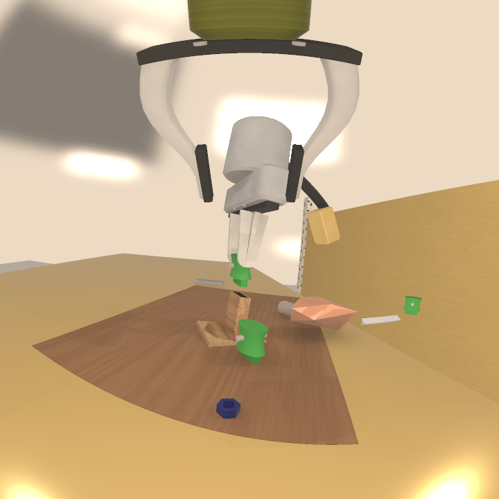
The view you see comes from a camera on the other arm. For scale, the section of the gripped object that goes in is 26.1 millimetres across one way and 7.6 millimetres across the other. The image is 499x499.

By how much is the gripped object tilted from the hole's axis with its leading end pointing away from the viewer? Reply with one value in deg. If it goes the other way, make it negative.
+6
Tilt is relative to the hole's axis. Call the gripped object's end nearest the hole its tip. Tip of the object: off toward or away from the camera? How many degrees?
Away, 6°
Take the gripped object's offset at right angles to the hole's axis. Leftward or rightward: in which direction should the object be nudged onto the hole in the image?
Rightward
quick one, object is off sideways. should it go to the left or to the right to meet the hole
to the right
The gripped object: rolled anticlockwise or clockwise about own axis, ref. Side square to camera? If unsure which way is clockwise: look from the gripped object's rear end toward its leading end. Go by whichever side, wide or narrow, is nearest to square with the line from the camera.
anticlockwise
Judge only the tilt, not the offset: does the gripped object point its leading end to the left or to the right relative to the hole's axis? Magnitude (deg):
right, 5°
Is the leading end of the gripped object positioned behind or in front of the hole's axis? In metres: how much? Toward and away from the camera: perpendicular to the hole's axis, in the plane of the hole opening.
Can't tell exactly from this view: somewhere between 0.0070 m in front and 0.0190 m behind. A closer look or another angle would help.
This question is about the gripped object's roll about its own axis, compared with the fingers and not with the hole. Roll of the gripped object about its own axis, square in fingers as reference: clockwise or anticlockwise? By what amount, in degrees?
anticlockwise, 2°
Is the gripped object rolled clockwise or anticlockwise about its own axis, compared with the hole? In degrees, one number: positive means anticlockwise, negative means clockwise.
0
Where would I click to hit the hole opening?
x=240, y=294
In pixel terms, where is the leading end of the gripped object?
x=239, y=284
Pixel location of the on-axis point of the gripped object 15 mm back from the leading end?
x=240, y=271
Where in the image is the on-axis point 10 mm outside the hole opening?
x=241, y=285
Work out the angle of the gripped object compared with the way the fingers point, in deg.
8°
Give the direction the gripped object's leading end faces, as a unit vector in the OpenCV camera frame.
[-0.07, 0.99, 0.10]
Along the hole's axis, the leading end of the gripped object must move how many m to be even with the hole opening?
0.0116 m
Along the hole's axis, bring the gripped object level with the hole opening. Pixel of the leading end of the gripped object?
x=238, y=294
